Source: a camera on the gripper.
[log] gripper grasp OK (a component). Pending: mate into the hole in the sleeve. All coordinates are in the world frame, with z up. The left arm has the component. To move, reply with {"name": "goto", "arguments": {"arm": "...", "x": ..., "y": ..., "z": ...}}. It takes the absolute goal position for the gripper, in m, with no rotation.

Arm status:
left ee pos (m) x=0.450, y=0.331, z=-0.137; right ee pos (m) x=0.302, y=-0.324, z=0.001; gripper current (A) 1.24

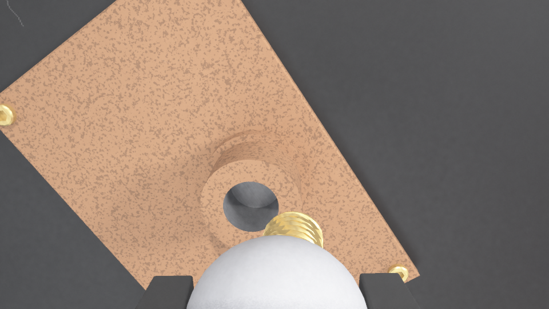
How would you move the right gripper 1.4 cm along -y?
{"name": "goto", "arguments": {"arm": "right", "x": 0.302, "y": -0.338, "z": 0.001}}

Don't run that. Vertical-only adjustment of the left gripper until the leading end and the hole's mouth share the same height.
{"name": "goto", "arguments": {"arm": "left", "x": 0.450, "y": 0.331, "z": -0.151}}
